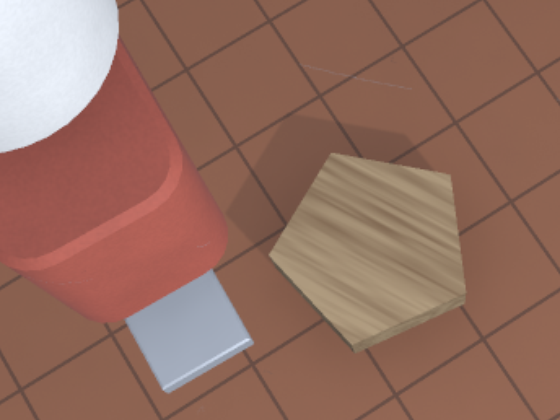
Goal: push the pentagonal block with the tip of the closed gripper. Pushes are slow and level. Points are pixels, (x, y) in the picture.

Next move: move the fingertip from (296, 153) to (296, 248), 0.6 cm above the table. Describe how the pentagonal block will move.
It slides, and turns counterclockwise by about 20° (seen from above).

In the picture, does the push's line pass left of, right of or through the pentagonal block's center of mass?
Left of it

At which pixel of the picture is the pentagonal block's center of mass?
(374, 249)

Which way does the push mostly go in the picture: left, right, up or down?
down
